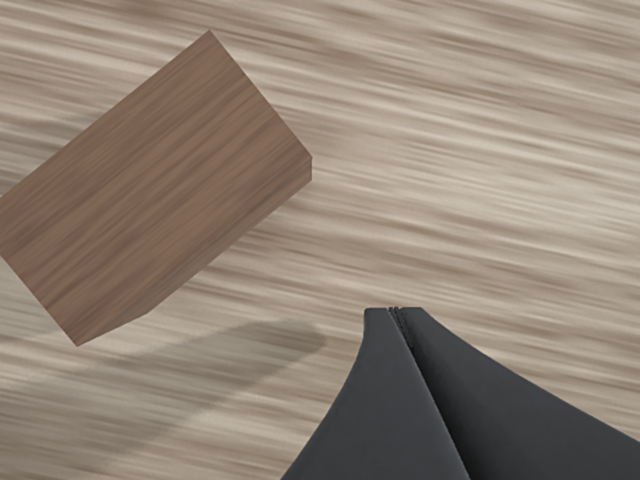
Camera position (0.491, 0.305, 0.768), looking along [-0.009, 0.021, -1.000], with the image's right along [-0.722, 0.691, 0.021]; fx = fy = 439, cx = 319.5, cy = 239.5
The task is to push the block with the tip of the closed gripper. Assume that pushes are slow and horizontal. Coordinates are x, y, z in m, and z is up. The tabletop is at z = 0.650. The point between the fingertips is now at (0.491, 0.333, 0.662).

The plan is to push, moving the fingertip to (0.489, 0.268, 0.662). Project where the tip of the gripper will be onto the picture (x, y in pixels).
(210, 123)

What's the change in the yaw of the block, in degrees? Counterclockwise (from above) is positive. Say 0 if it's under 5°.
48
